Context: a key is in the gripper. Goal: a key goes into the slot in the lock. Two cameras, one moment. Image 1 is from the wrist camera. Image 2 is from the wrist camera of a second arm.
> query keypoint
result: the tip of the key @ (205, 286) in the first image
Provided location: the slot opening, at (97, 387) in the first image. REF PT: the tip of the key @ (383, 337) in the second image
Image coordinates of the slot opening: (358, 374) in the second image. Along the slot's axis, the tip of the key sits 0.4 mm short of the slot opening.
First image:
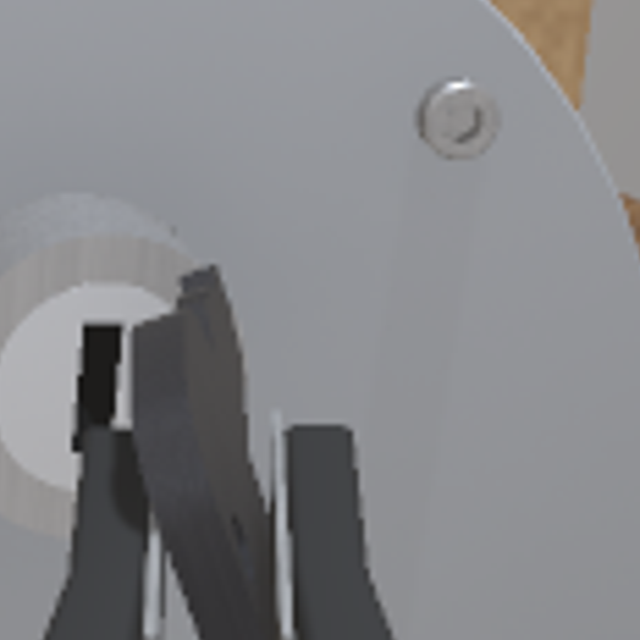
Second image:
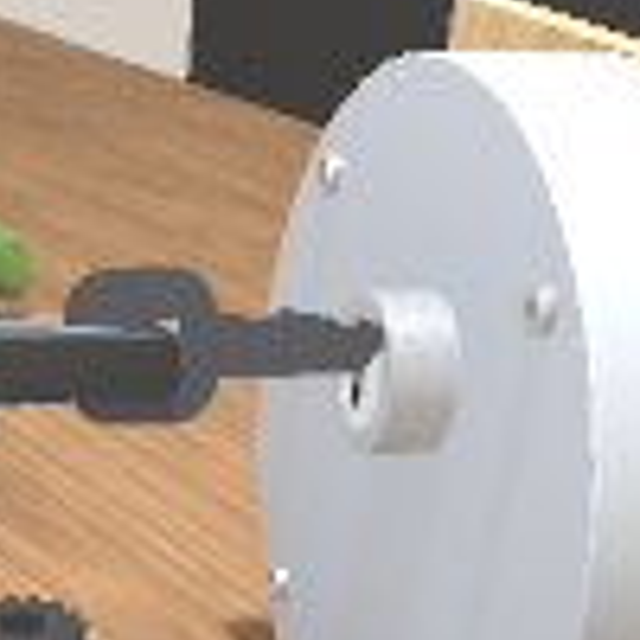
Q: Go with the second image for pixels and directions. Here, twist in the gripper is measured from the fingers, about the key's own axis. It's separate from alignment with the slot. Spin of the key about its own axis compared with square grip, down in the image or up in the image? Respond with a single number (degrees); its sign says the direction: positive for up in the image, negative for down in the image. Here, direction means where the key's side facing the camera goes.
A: +18

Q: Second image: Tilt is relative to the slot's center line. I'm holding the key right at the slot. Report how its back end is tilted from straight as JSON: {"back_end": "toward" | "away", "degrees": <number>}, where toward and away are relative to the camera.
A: {"back_end": "away", "degrees": 15}

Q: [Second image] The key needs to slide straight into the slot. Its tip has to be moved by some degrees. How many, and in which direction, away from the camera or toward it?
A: 15 degrees, away from the camera.

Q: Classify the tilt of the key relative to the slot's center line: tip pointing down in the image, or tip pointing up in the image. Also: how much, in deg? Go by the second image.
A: 0°

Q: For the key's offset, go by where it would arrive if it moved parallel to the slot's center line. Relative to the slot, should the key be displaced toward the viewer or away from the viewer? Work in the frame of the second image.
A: Away from the viewer

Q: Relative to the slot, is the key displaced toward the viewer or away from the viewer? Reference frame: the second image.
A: Toward the viewer

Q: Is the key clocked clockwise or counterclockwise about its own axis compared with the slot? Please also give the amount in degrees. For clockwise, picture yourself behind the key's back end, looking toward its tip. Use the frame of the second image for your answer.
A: 25° counterclockwise

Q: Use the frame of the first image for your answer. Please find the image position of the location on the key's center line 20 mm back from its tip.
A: (210, 417)

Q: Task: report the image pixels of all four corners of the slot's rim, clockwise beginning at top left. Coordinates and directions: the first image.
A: (83, 321), (123, 321), (111, 451), (71, 452)

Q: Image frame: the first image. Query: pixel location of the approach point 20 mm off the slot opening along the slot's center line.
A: (173, 505)

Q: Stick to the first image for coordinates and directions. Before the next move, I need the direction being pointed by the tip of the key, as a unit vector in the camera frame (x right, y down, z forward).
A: [-0.02, -0.19, 0.98]

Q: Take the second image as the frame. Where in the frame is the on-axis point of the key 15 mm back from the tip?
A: (266, 342)

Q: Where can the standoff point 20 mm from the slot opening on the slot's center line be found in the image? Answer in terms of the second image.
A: (217, 379)

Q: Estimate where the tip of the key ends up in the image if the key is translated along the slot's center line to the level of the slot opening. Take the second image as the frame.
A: (386, 337)

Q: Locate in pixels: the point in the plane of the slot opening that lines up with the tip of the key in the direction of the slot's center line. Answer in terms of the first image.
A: (204, 284)
